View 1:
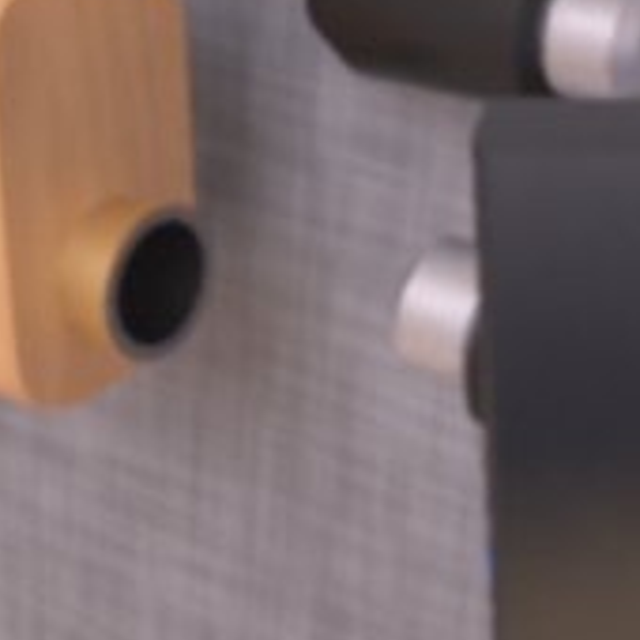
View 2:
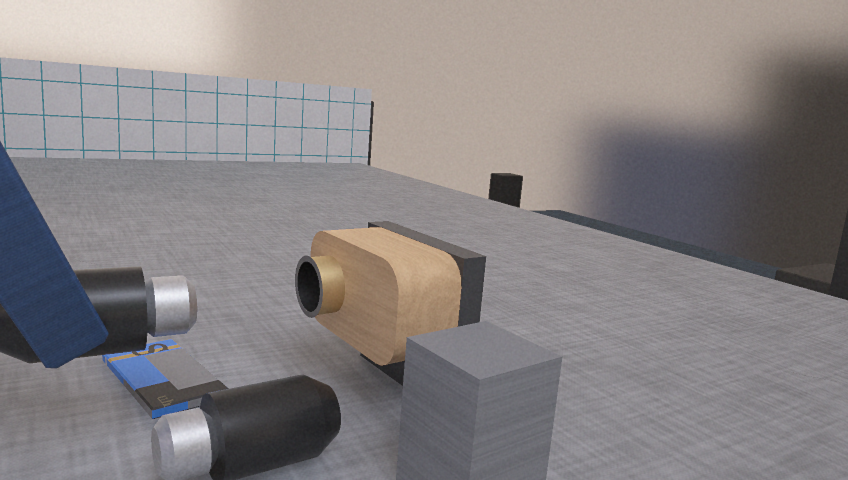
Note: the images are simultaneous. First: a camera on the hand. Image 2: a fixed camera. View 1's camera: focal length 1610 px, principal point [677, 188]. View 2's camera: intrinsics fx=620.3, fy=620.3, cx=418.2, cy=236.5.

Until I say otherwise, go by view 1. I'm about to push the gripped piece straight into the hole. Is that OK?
Not yet. Tilt the gripped piece's rear end 5 deg toward the top of the picture and 2 deg toward the viewer, pivoting on its tip. Move the gripped piece 6 mm toward the bottom of the picture and 6 mm away from the viewer. Then push it straight in.
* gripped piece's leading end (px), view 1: [418, 295]
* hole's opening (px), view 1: [161, 283]
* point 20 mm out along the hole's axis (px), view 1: [284, 315]
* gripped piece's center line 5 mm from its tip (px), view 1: [453, 308]
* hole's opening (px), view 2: [308, 286]
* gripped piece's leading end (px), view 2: [193, 303]
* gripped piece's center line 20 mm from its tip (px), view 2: [118, 309]
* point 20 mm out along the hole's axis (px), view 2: [252, 293]
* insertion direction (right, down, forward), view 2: [0.81, -0.06, 0.58]
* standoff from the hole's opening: 42 mm
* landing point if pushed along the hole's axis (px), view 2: [319, 287]
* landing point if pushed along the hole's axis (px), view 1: [147, 229]
